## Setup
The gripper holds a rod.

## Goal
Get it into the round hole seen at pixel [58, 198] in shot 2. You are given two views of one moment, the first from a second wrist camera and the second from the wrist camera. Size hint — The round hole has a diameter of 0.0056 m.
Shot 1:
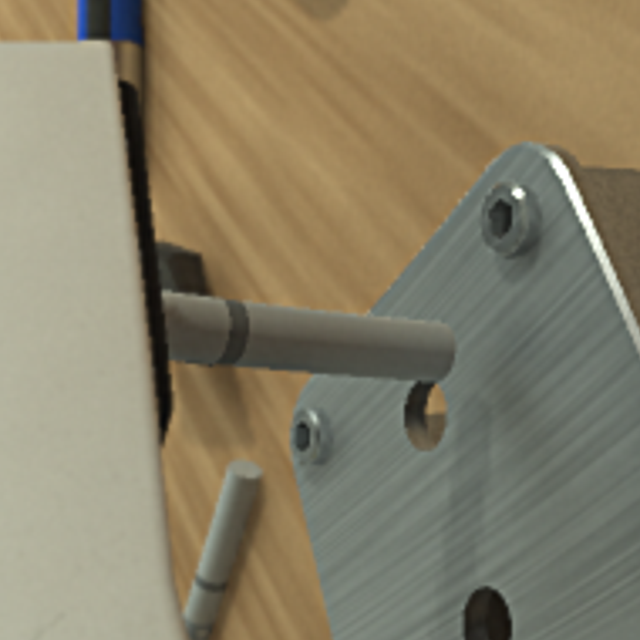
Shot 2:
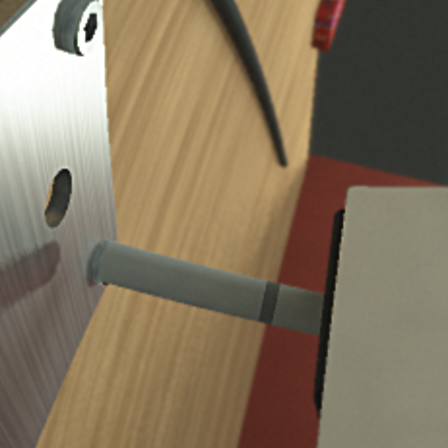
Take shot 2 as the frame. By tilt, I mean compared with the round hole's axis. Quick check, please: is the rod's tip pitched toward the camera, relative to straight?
Yes
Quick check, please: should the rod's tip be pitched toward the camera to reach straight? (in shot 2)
No
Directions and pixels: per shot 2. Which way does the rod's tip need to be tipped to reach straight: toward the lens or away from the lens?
Away from the lens, by 5°.
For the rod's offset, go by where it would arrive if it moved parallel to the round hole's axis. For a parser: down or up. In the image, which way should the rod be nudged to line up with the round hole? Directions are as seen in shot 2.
up
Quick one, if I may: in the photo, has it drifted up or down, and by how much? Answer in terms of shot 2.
Down, 4.4 mm
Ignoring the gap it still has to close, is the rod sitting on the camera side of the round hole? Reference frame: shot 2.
No
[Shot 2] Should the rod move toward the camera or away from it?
toward
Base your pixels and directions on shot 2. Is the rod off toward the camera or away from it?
away
